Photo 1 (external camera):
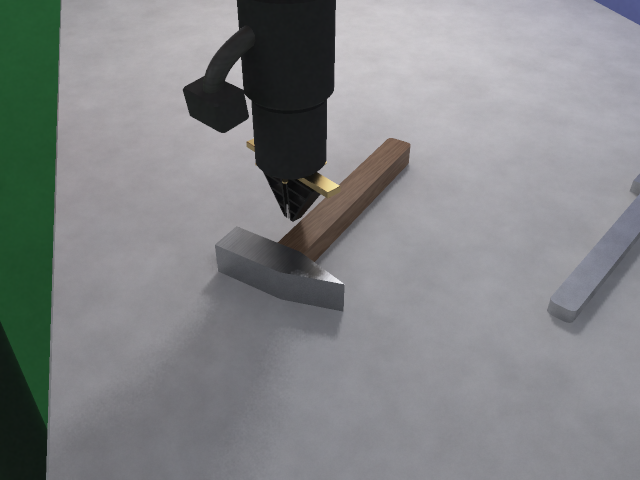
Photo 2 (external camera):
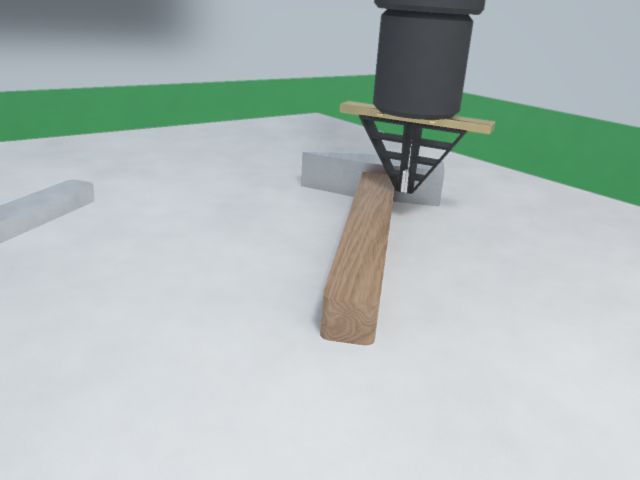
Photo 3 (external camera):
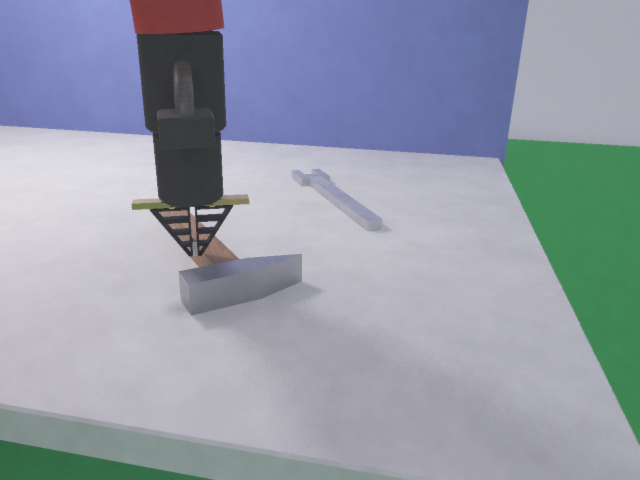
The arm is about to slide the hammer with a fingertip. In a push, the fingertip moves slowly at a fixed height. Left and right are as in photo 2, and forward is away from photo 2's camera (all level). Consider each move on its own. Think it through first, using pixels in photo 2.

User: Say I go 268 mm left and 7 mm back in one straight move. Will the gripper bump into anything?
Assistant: Path of the gripper's tip: (405, 190) to (13, 170)
Height above the table: 23 mm to 23 mm
Nothing is in the way.
Answer: No.

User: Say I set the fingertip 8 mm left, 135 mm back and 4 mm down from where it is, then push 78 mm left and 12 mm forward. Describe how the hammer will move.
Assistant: Center of mass: (382, 182)
Path: (426, 281) to (269, 262)
Looking along the push, its line passes 177 mm left of the center of mass.
Pushing on the left turns it clockwise.
Answer: It slides, and turns clockwise by about 20° (seen from above).

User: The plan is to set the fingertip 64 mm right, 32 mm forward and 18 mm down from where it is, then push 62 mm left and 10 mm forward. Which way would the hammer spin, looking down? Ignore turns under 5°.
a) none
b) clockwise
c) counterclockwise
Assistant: Center of mass: (382, 182)
Path: (480, 205) to (398, 196)
Looking along the push, its line passes 2 mm left of the center of mass.
That leaves almost no lever to turn it.
Answer: a
